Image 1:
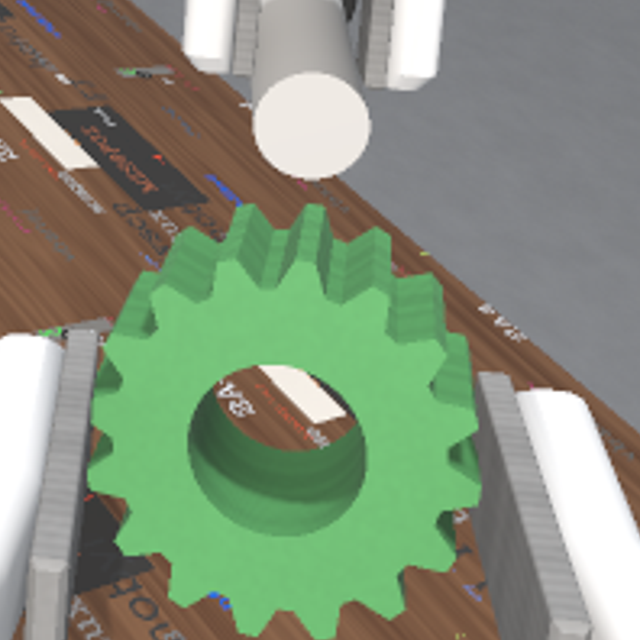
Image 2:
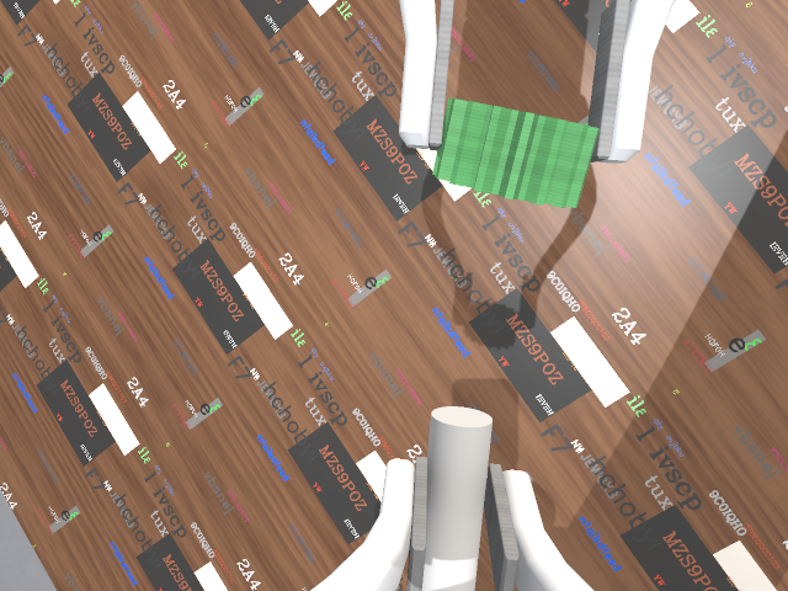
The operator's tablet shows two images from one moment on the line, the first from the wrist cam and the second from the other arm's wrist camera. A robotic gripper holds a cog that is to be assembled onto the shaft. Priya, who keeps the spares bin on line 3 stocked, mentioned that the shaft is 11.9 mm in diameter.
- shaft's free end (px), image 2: (461, 416)
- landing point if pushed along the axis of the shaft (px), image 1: (270, 144)
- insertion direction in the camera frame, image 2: [-0.08, 0.99, 0.14]
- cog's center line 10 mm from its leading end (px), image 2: (517, 135)
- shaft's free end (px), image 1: (311, 126)

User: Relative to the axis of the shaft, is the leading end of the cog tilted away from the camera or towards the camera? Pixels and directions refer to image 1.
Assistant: away
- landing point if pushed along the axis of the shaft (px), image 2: (481, 414)

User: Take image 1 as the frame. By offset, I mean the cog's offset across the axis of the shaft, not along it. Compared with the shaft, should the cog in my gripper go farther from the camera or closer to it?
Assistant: It should go closer to the camera.

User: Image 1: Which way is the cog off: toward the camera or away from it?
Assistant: Away from the camera, 1.6 mm.
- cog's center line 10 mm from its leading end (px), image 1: (280, 427)

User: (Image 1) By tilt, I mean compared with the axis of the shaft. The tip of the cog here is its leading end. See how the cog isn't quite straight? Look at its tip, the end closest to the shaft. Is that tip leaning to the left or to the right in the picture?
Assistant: Right

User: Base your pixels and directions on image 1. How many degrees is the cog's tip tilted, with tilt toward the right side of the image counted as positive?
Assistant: 5°
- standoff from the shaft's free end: 44.0 mm
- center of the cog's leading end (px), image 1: (289, 374)
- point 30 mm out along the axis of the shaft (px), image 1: (331, 265)
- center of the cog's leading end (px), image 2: (504, 189)
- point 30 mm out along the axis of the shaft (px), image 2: (477, 262)
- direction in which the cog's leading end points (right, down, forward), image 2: [-0.19, 0.93, 0.30]
